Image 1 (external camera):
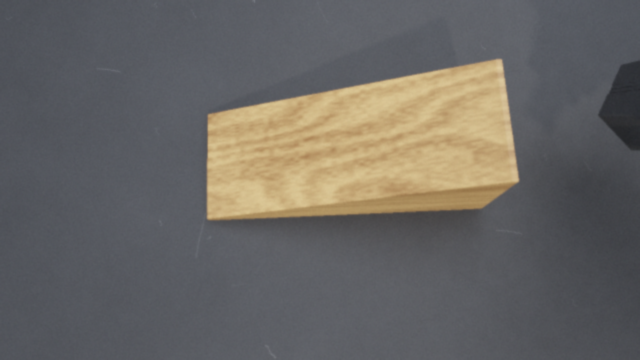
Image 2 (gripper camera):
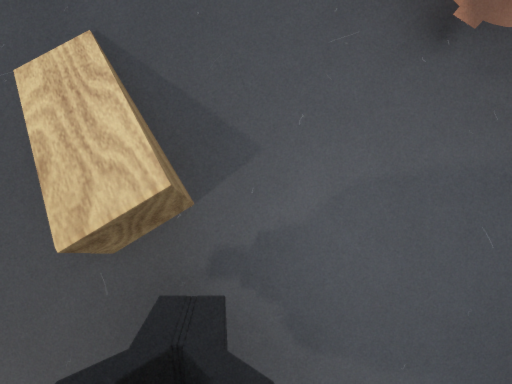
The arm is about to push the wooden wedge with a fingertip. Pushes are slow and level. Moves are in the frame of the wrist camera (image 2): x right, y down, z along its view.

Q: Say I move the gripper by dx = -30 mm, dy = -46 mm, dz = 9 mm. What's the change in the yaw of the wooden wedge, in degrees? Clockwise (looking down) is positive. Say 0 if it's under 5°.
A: 0
